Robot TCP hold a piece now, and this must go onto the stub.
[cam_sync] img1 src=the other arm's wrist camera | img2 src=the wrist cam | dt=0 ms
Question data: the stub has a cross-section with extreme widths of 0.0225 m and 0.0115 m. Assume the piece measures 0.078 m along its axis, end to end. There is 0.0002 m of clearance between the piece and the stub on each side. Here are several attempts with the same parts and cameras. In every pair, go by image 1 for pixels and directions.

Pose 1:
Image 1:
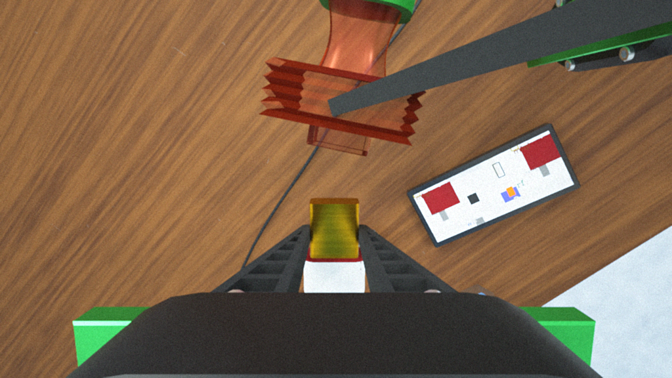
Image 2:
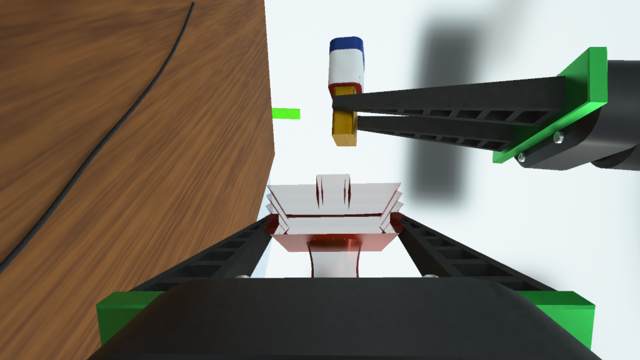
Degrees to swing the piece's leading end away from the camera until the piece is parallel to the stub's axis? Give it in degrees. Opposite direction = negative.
-5
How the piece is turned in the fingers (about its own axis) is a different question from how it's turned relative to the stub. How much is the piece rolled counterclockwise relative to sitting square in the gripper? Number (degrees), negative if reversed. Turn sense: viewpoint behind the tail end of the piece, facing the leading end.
0
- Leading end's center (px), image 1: (338,147)
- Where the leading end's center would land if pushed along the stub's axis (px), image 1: (338,198)

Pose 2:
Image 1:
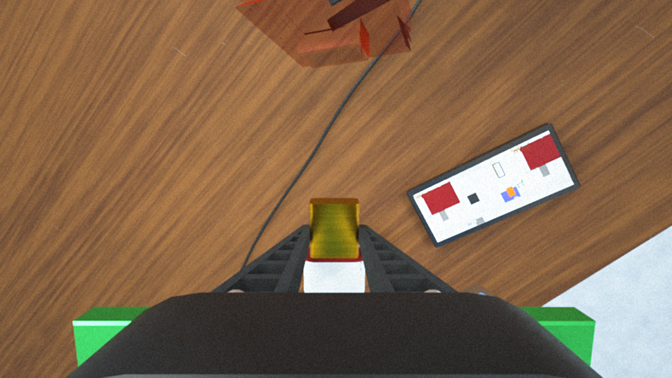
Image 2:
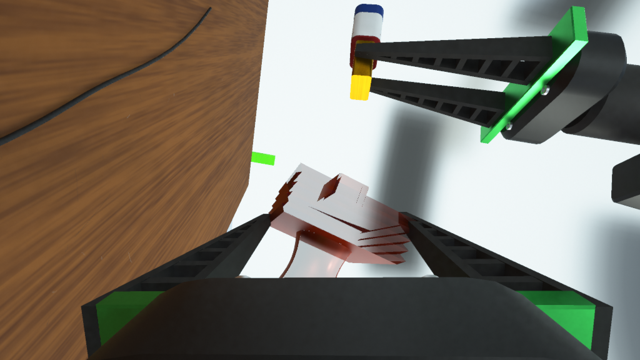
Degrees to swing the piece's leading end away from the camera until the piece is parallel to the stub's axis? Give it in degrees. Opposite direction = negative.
+13
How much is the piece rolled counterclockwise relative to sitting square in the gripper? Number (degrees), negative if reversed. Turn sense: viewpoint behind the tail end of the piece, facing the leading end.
-21
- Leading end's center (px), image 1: (333,57)
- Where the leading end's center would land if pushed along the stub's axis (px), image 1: (333,199)

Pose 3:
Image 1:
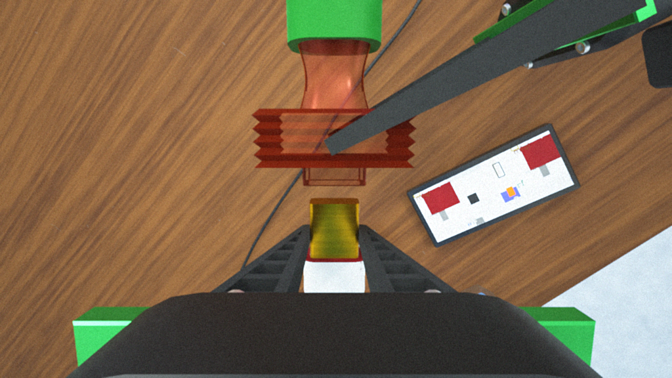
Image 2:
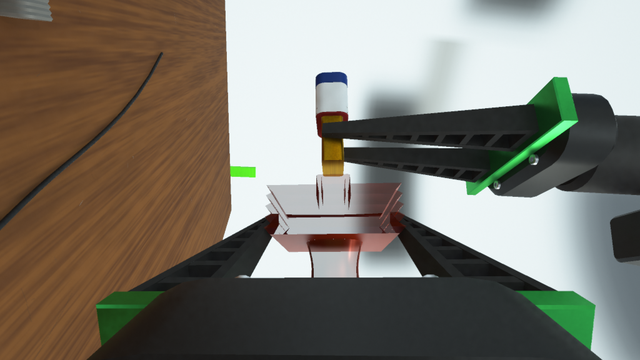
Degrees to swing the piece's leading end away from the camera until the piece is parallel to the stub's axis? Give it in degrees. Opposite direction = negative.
0
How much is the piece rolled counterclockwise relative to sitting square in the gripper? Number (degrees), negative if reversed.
0
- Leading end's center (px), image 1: (334,182)
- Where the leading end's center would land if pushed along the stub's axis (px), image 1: (334,200)
